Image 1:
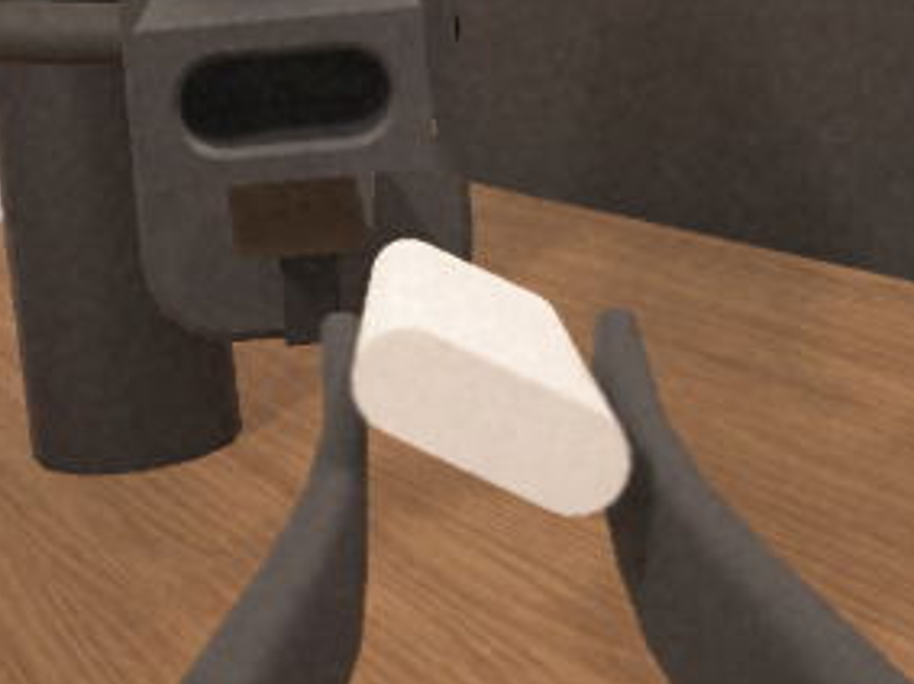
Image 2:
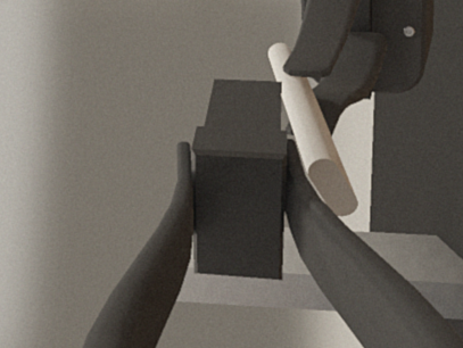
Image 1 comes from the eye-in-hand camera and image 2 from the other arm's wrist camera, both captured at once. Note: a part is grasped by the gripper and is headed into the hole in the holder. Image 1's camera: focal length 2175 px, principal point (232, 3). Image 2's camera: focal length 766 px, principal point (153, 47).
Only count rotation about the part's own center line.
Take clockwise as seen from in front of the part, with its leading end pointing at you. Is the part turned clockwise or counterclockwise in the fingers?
Counterclockwise
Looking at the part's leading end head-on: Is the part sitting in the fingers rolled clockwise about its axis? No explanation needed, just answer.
No
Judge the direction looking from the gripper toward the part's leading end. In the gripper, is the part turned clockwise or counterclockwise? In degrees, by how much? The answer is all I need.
26° clockwise
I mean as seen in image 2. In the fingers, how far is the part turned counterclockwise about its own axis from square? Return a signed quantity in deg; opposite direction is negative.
26
